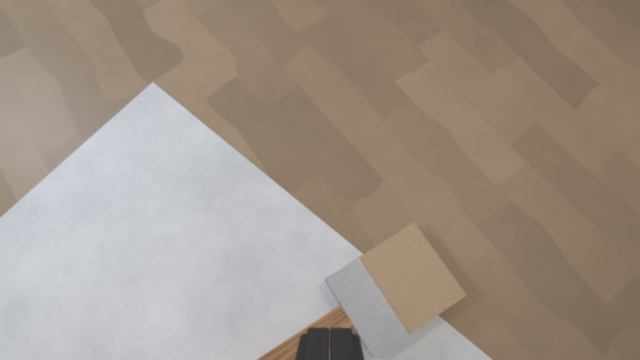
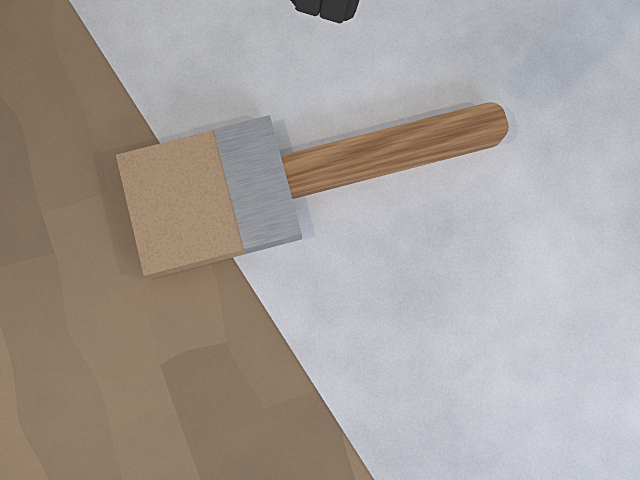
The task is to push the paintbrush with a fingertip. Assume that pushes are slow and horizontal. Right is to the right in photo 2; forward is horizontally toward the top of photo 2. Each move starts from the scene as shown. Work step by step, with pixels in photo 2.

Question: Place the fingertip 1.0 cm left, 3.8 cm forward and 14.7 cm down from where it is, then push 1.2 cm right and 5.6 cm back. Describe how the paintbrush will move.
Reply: Center of mass: (276, 180)
Path: (298, 76) to (324, 195)
Looking along the push, its line passes 2.0 cm left of the center of mass.
Pushing on the left turns it clockwise.
Answer: It slides, and turns clockwise by about 20° (seen from above).

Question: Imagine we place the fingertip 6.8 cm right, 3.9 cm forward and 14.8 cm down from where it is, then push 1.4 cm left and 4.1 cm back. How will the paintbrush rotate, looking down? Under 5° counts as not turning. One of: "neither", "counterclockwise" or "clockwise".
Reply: Center of mass: (276, 180)
Path: (468, 75) to (439, 161)
Looking along the push, its line passes 6.7 cm left of the center of mass.
Pushing on the left turns it clockwise.
Answer: clockwise

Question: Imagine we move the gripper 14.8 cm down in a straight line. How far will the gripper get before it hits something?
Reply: Path of the gripper's tip: (322, 9) to (319, 157)
Height above the table: 15.6 cm to 0.8 cm
After 14.2 cm, a finger hits the paintbrush at (317, 146).
Answer: About 14.2 cm

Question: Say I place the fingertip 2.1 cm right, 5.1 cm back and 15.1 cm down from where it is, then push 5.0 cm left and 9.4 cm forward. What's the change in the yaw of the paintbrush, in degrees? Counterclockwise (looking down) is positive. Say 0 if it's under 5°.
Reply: Center of mass: (276, 180)
Path: (367, 269) to (258, 68)
Looking along the push, its line passes 1.7 cm right of the center of mass.
Pushing on the right turns it counterclockwise.
Answer: 55

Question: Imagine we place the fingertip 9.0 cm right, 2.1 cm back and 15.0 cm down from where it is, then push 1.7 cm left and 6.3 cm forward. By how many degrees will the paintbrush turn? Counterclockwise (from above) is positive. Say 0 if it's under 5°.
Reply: Center of mass: (276, 180)
Path: (518, 203) to (476, 70)
Looking along the push, its line passes 10.3 cm right of the center of mass.
Pushing on the right turns it counterclockwise.
Answer: 20

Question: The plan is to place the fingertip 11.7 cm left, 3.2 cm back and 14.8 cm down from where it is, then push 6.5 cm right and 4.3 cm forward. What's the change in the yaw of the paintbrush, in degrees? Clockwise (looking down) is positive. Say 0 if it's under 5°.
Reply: Center of mass: (276, 180)
Path: (57, 226) to (204, 132)
Looking along the push, its line passes 3.6 cm left of the center of mass.
Pushing on the left turns it clockwise.
Answer: 19

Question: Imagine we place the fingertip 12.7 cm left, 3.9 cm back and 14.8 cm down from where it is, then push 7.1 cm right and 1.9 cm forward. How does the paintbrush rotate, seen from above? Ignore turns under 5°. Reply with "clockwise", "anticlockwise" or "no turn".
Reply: Center of mass: (276, 180)
Path: (33, 242) to (193, 201)
The line of the push goes through the center of mass.
That leaves almost no lever to turn it.
Answer: no turn

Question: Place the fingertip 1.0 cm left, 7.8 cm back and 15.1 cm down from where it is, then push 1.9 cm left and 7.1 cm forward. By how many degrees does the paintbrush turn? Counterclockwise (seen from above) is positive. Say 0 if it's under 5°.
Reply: Center of mass: (276, 180)
Path: (297, 331) to (256, 174)
Looking along the push, its line passes 0.8 cm left of the center of mass.
Pushing on the left turns it clockwise.
Answer: -22
